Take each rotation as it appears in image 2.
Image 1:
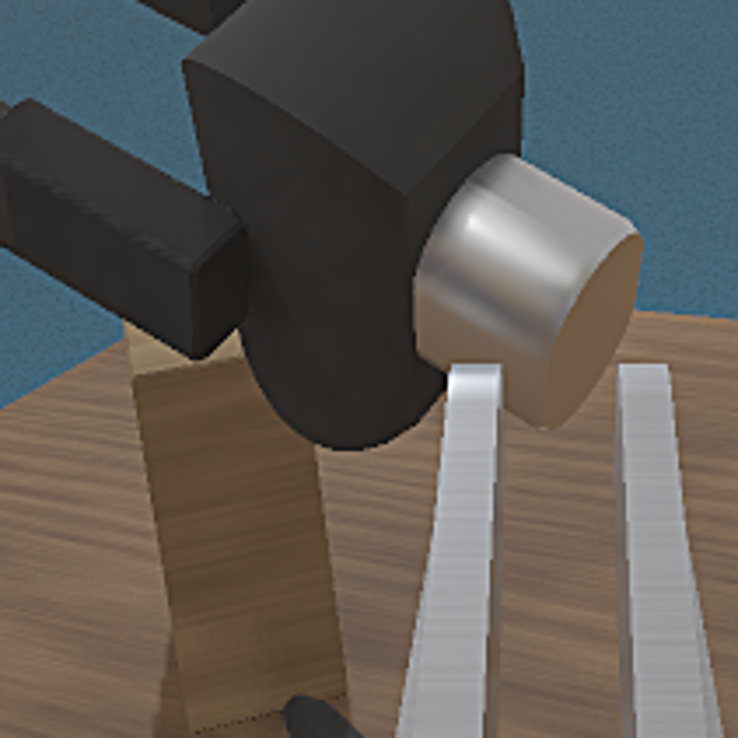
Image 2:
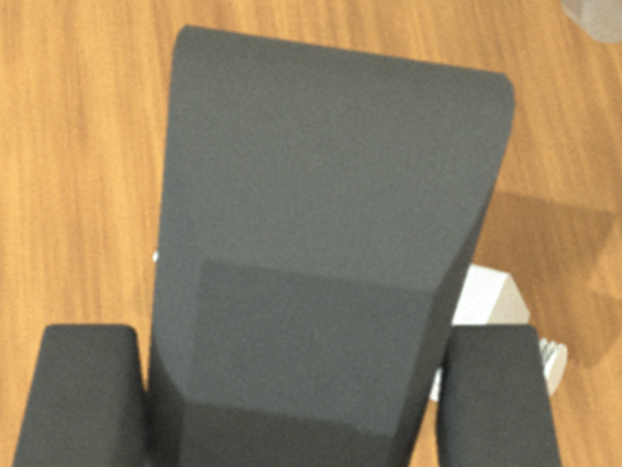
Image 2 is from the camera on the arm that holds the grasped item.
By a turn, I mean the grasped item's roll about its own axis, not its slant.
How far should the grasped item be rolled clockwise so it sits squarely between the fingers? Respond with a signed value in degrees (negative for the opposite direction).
-8
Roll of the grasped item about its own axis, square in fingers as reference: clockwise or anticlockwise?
clockwise
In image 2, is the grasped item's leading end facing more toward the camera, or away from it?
away
